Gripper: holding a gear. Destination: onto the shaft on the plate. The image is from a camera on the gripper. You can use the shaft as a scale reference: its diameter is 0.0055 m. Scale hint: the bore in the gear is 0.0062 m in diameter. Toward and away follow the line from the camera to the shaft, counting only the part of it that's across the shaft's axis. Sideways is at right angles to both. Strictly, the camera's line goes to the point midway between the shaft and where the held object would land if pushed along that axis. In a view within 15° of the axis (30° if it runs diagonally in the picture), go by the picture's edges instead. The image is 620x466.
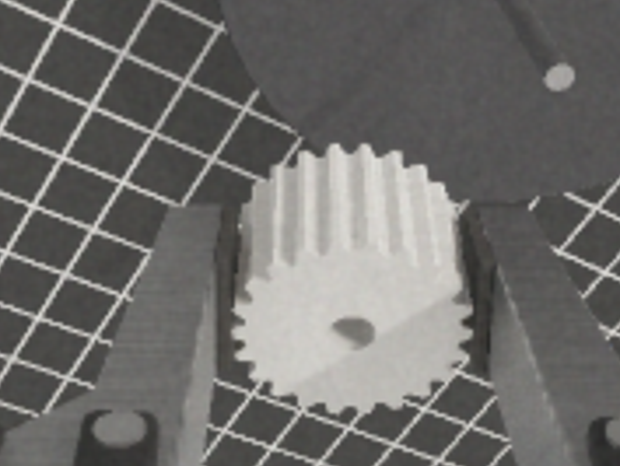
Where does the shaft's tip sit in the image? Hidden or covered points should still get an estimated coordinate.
[559, 77]

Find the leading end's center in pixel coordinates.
[347, 230]

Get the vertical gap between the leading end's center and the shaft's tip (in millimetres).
39

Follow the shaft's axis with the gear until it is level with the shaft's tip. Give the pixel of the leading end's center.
[316, 90]

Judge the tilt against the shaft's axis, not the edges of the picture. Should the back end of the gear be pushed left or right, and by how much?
Right, 7°

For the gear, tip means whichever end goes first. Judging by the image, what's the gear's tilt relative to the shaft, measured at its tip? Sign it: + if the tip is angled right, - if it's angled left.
7°

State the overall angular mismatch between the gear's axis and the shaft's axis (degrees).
7
